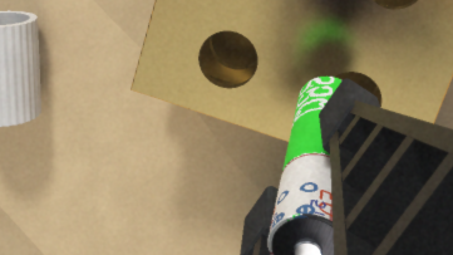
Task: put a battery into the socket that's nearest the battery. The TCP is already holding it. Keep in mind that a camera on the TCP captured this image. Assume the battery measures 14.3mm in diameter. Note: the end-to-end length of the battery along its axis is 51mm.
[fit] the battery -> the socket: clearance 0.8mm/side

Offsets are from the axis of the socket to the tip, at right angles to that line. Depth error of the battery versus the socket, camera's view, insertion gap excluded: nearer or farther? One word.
nearer
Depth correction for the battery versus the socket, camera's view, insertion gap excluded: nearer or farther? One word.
farther
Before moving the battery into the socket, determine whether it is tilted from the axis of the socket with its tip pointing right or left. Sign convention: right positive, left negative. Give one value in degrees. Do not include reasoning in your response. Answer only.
3
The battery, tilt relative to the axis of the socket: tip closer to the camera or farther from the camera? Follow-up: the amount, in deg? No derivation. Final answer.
Closer, 10°
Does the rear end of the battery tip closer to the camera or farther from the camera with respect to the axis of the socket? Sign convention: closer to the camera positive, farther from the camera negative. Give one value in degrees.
-10
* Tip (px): (327, 101)
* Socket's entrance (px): (351, 100)
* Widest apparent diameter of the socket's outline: 60 px
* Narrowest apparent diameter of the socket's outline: 57 px
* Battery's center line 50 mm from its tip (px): (308, 248)
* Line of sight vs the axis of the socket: 20°
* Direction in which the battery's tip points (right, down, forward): [0.13, -0.38, 0.92]
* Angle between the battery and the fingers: 13°
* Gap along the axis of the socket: 16 mm
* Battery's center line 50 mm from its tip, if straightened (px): (322, 207)
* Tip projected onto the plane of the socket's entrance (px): (328, 80)
